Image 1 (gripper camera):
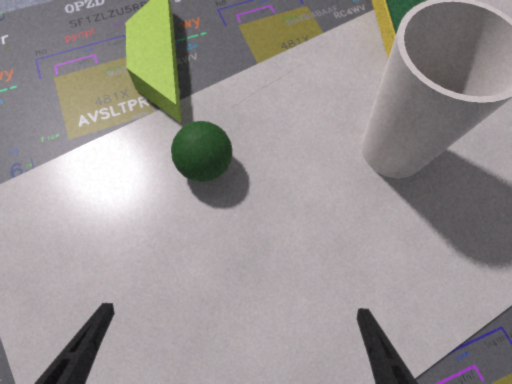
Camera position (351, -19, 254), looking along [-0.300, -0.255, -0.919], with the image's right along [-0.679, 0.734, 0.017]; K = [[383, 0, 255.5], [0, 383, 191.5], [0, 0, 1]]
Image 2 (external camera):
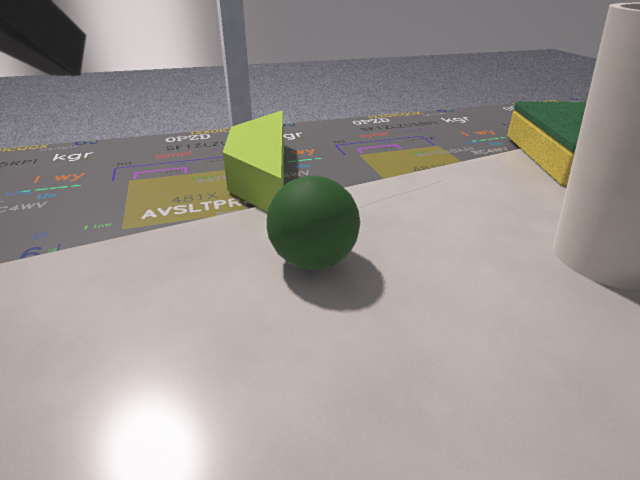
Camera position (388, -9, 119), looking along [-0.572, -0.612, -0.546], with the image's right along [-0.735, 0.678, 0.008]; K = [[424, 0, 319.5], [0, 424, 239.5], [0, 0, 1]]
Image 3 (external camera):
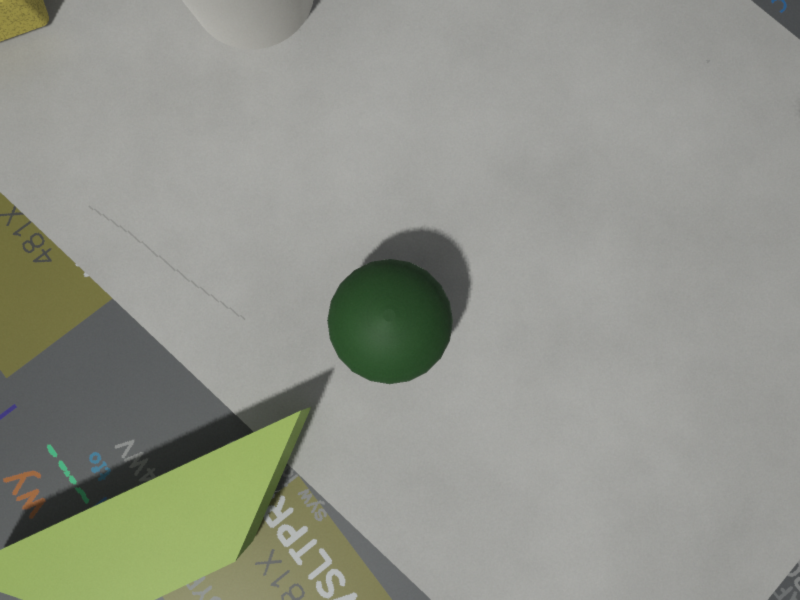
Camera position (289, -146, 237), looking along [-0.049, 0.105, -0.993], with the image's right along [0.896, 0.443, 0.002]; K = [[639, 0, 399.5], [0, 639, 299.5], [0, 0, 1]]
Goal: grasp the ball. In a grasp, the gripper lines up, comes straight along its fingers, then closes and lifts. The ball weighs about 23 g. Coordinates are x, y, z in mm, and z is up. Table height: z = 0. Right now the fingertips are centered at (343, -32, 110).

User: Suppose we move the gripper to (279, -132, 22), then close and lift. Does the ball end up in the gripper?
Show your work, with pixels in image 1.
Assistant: Open fingertips: (135, 149) and (263, 153)
Their height above the table: 22 mm
Way in: clear.
The fingers overlap it by 20 mm from their tips.
Width at the pads: 41 mm
Once gripped, the pads press on it about 5° from head-on.
Weight: about 23 g
Center of mass: (202, 151)
The pads can hold that.
Answer: Yes

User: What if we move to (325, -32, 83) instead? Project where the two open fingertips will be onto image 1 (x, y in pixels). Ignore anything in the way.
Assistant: (166, 283) and (366, 287)

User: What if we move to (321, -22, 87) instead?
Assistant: (187, 290) and (392, 295)

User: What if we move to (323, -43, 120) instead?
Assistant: (130, 240) and (375, 246)
